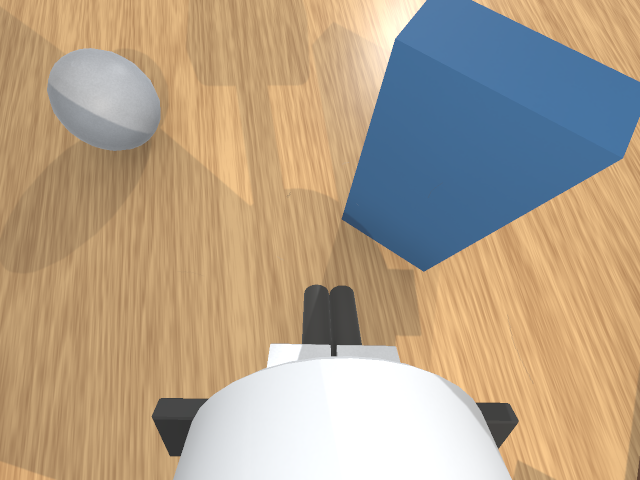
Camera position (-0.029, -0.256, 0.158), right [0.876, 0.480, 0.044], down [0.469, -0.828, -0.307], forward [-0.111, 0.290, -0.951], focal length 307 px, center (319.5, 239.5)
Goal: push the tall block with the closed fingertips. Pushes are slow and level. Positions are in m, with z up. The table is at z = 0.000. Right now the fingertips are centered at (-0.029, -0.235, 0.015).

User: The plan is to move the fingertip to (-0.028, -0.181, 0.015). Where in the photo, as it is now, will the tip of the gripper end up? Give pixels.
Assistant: (380, 204)

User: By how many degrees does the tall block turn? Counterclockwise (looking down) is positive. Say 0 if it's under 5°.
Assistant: -31
